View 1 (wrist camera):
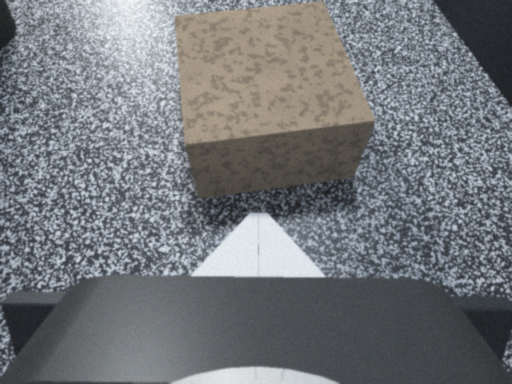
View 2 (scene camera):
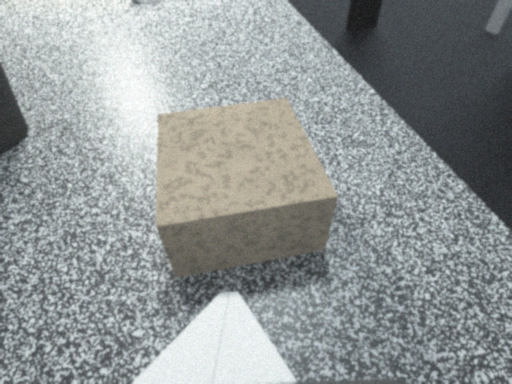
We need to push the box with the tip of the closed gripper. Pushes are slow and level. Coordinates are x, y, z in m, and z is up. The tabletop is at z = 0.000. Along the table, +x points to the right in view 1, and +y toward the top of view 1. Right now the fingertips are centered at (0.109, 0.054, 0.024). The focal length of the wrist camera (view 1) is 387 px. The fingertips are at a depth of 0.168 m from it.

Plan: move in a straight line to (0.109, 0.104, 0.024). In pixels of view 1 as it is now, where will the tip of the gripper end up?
(258, 134)

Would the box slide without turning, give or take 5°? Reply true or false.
true

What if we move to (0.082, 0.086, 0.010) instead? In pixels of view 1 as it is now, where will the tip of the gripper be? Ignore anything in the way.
(205, 180)
